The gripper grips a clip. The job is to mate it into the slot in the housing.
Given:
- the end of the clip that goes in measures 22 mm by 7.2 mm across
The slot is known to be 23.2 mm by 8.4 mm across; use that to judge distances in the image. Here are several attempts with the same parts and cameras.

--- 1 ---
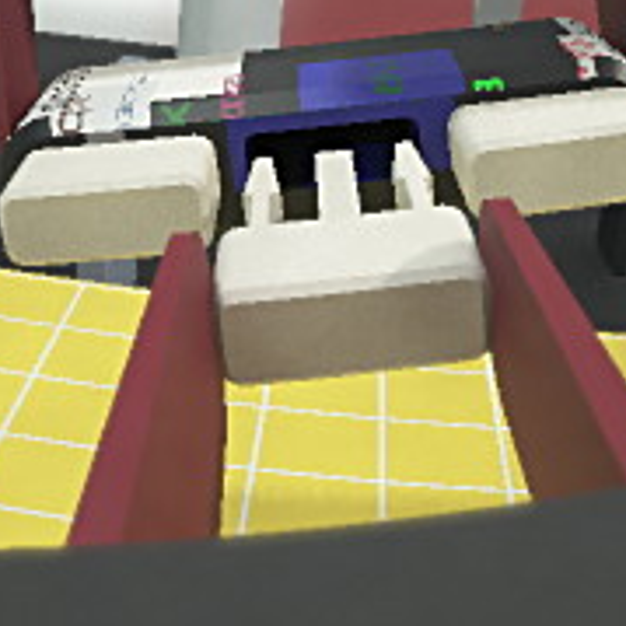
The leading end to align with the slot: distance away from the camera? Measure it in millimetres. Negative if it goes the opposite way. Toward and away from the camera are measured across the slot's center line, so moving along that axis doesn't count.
0.0

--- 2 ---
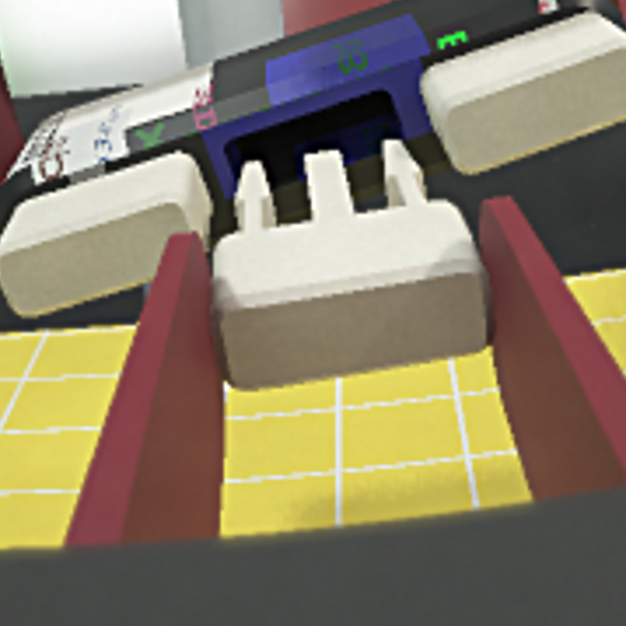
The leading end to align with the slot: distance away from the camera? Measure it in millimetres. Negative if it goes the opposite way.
-2.3
